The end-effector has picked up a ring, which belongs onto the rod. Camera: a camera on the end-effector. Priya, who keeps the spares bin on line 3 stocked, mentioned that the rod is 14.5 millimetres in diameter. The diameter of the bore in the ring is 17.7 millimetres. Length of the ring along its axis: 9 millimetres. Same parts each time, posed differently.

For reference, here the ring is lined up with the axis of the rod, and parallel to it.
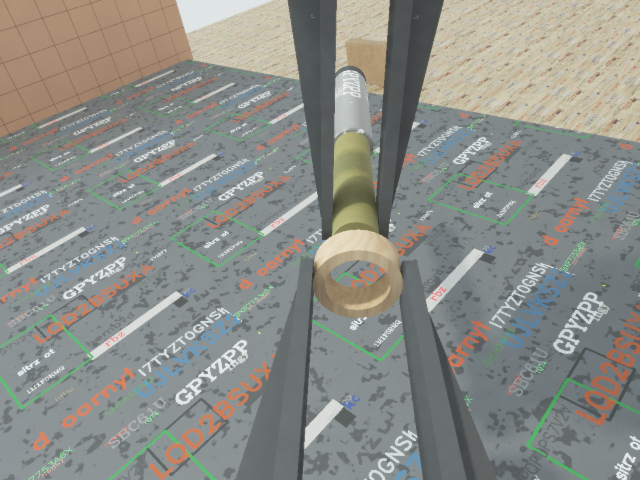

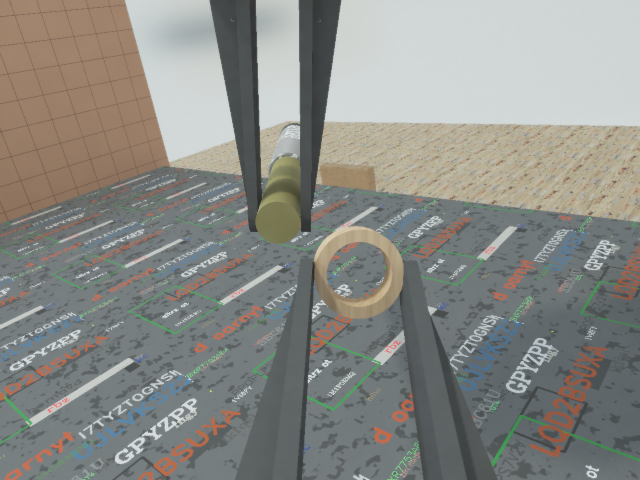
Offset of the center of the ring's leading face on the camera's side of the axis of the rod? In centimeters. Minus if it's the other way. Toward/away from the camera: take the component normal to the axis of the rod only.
-0.55

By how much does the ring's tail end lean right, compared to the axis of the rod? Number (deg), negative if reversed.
2.4
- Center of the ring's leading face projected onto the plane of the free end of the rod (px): (350, 239)
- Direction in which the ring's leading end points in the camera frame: [-0.05, -0.12, 0.99]

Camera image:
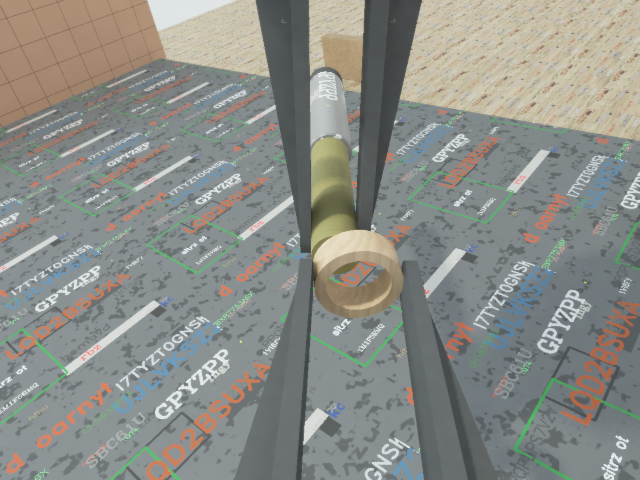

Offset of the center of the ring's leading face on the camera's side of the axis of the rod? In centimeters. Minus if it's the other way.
-0.10

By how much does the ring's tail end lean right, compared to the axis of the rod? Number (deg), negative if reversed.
2.9
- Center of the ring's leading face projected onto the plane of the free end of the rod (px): (354, 256)
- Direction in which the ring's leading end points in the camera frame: [-0.06, -0.60, 0.80]
